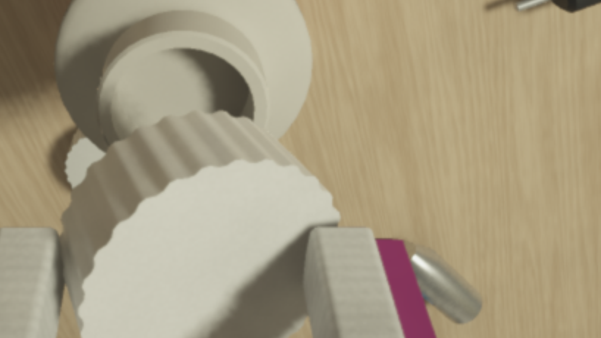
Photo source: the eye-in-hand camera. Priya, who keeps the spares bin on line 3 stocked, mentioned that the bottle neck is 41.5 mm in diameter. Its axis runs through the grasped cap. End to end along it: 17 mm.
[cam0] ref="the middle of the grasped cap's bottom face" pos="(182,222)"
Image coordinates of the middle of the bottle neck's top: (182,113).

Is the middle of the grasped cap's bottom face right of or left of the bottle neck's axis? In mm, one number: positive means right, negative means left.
0.2
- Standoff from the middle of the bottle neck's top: 35.9 mm
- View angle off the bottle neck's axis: 30 deg
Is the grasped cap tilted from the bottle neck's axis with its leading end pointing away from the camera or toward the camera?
Away
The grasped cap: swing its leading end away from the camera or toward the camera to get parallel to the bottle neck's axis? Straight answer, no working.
Toward
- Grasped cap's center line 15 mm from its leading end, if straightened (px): (182,282)
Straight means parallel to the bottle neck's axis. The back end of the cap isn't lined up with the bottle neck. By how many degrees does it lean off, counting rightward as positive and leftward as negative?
+21°
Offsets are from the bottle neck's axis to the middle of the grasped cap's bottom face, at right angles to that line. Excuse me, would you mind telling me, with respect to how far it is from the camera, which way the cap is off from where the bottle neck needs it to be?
Too far from the camera
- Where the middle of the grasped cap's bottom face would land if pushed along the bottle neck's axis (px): (183,123)
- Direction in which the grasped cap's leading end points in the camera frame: [-0.36, -0.41, 0.84]
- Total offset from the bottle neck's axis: 2.8 mm
